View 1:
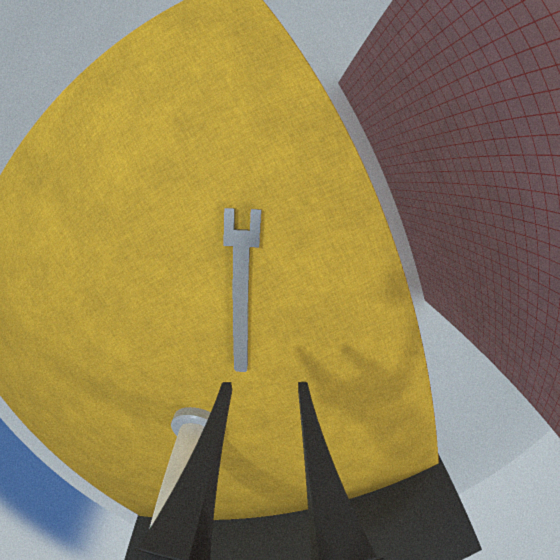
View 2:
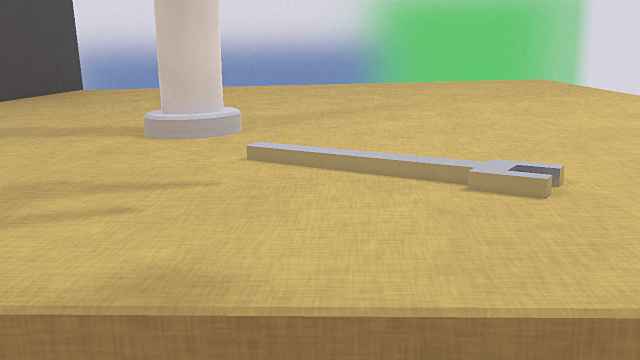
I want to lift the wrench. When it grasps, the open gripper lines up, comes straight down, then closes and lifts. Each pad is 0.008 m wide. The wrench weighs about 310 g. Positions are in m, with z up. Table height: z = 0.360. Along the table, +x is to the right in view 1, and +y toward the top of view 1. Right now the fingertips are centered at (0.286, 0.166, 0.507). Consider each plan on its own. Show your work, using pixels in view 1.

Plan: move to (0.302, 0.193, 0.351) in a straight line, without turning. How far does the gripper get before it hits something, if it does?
Path of the gripper's tip: (264, 386) to (284, 270)
Height above the table: 0.147 m to -0.009 m
After 0.150 m, a finger hits the table at (302, 271).
Answer: About 0.150 m

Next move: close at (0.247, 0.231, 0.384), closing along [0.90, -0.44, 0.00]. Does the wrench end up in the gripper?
Open fingertips: (209, 236) and (248, 254)
Their height above the table: 0.024 m
Way in: clear.
Between the pads: nothing. They close 0.015 m short of it.
Answer: No.

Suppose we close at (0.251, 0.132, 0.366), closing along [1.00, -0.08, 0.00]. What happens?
Open fingertips: (223, 322) and (259, 325)
Their height above the table: 0.006 m
Way in: clear.
The fingers overlap it by 0.004 m from their tips.
Width at the pads: 0.016 m
Once gripped, the pads press on it head-on.
Weight: about 310 g
Center of mass: (240, 292), 0.042 m horizontally from the middle of where it's gripped
The pads can hold that.
Answer: It's held firmly, and lifts cleanly.

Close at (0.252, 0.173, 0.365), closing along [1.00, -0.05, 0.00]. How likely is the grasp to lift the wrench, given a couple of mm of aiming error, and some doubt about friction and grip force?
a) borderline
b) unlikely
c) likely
Open fingertips: (220, 291) and (258, 293)
Their height above the table: 0.005 m
Way in: clear.
The fingers overlap it by 0.005 m from their tips.
Width at the pads: 0.016 m
Once gripped, the pads press on it head-on.
Weight: about 310 g
Center of mass: (240, 292), 0.000 m horizontally from the middle of where it's gripped
The pads can hold that.
Answer: c
